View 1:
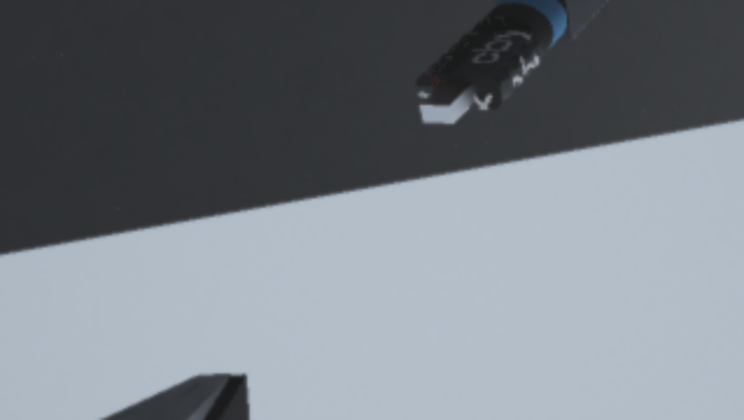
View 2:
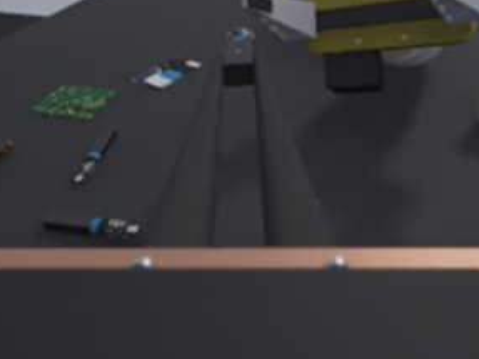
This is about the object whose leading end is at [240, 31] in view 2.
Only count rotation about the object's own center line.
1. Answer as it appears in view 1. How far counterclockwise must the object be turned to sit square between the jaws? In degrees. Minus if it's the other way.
4

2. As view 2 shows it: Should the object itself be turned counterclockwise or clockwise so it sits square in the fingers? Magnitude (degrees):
Clockwise, 4°
